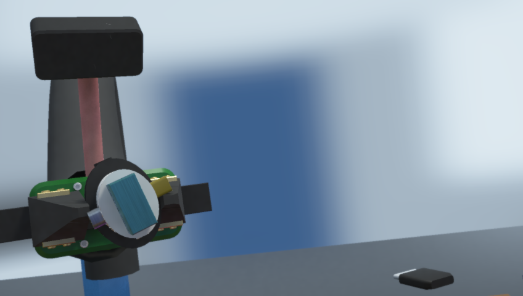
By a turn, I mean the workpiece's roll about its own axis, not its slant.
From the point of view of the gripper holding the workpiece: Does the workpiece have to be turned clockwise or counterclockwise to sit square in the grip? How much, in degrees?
counterclockwise, 18.2 degrees
